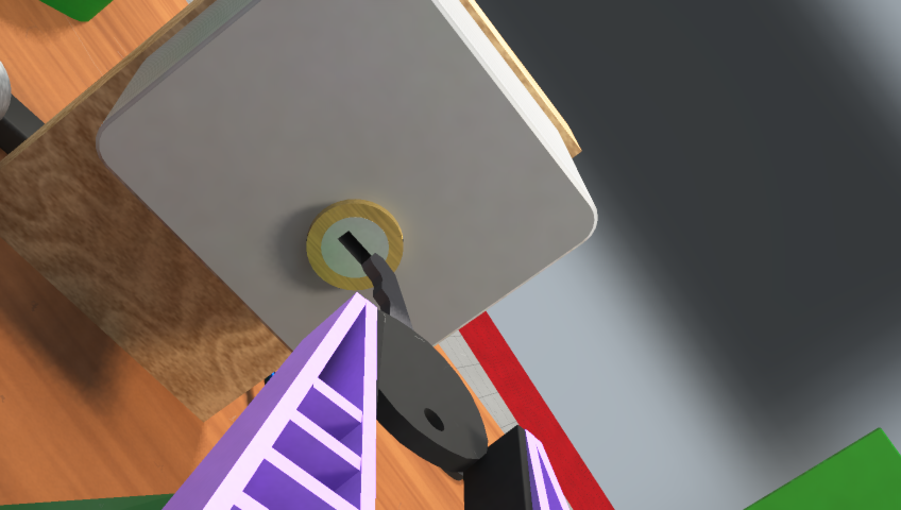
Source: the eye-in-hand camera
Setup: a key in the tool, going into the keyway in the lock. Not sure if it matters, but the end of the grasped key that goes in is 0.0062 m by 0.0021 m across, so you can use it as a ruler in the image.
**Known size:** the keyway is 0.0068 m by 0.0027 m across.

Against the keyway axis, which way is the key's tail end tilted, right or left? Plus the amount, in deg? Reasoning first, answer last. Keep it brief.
Leading end at [374, 259]
30 mm back along its center line: [411, 376]
If it were straight, that would be at [377, 351]
The difference has a component of 34.2 px right
At about 6.86 px/mm, that's 34.2 / 6.86 = 5.0 mm
Its tail end leans asin(5.0 / 30) = 10° that way, so its leading end points left
Answer: Right, 10°

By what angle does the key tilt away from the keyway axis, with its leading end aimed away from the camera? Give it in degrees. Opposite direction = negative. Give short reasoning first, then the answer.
Leading end at [374, 259]
30 mm back along its center line: [411, 376]
If it were straight, that would be at [377, 351]
The difference has a component of 28.8 px away from the camera
At about 5.85 px/mm, that's 28.8 / 5.85 = 4.9 mm
Its tail end leans asin(4.9 / 30) = 9° that way, so its leading end points towards the camera
Answer: -9

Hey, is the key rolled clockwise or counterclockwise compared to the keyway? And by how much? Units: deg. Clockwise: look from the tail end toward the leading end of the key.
Counterclockwise, 8°

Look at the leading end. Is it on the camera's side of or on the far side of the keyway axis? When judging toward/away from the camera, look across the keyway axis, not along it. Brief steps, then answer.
Leading end at [374, 259], keyway at [355, 247]
Gap along the axis ≈ 12.0 mm
Pushed straight in, it lands at [374, 229]
Its miss has a component of 17.9 px towards the camera
Scale that way ≈ 5.02 px/mm
Offset = 17.9 / 5.02 = 3.6 mm
Answer: Camera's side

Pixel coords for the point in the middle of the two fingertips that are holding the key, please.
[425, 392]

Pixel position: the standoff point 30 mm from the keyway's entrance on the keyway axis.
[354, 331]

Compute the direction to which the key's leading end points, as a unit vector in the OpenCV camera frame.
[-0.23, -0.57, 0.78]

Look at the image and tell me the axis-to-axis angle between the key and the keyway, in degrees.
14°
